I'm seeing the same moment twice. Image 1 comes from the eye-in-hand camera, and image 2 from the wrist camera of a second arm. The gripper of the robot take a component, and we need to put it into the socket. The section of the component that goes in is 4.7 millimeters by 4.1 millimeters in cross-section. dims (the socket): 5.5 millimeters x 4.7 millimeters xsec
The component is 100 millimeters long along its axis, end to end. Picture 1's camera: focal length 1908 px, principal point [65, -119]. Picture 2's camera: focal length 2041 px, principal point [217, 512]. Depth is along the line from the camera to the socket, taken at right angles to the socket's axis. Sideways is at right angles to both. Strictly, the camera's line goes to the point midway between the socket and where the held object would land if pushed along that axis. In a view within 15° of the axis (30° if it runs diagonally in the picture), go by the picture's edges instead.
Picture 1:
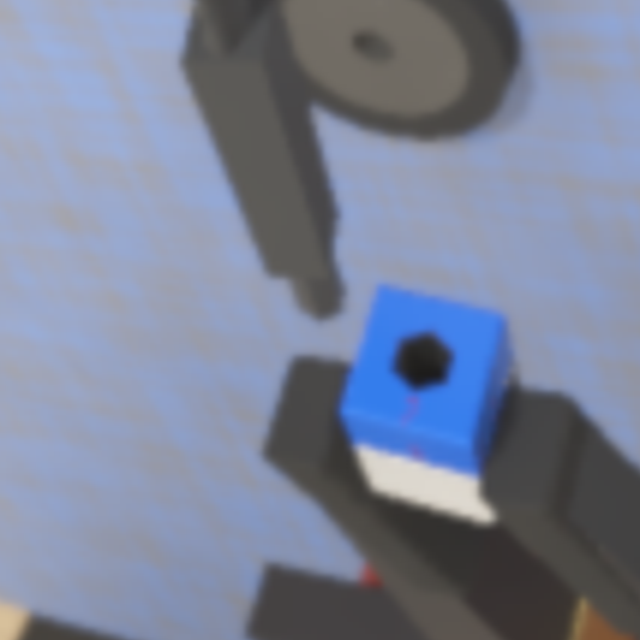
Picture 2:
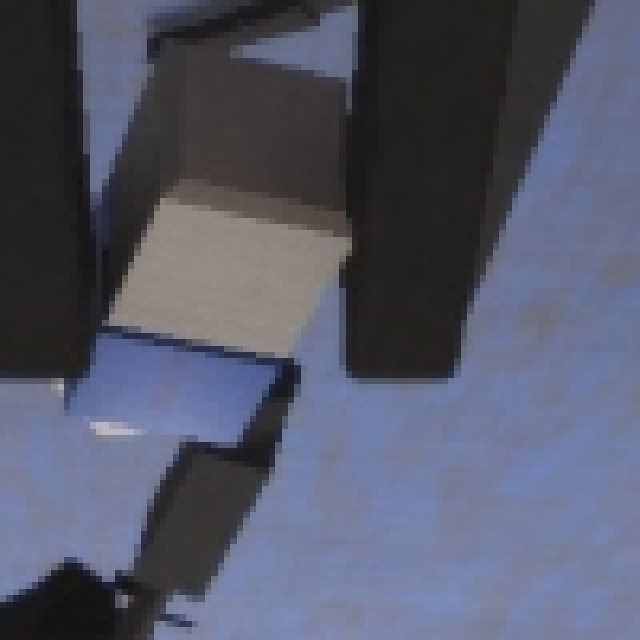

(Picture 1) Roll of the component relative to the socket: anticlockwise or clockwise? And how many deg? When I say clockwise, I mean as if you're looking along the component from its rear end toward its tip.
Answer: Unclear from this view: somewhere between 13° clockwise and 15° anticlockwise. A closer look or another angle would help.

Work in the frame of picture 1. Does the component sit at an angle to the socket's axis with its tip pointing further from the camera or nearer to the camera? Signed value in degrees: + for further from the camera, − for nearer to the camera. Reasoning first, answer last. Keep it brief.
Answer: If it were straight, the component would be seen about 24° from end-on
It's seen about 36° from end-on
Its rear end leans 36 - 24 = 12° further from the camera, so its tip points nearer to the camera
So: -12

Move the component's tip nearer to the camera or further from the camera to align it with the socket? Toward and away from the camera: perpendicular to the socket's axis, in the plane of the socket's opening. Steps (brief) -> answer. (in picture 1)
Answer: Picture 1: tip at [323, 302], socket at [422, 360]
Picture 2: tip at [272, 373], socket at [150, 358]
Let g be the gap along the axis, d the offset away from picture 1's camera, and s the offset to the right in picture 1
s ≈ -6.6 mm
In picture 1 it looks 7.3 mm out along the axis: 0.36 g + 0.93 d + 0.05 s = 7.3
In picture 2 it looks -2.8 mm out along the axis: 0.63 g - 0.75 d - 0.19 s = -2.8
Solving: g = 2.3 mm, d = 7.3 mm
So: Nearer

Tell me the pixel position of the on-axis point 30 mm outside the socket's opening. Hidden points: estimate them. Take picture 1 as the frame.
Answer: [378, 220]

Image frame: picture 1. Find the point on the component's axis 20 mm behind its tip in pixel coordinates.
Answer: [276, 165]

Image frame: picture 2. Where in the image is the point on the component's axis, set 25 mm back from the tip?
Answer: [204, 497]

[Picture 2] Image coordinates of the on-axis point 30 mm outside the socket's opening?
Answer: [45, 570]

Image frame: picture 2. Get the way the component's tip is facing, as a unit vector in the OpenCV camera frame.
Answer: [0.20, -0.34, -0.92]

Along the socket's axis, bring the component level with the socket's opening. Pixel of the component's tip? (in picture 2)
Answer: [282, 356]

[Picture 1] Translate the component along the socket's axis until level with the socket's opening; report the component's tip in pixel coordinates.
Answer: [326, 311]
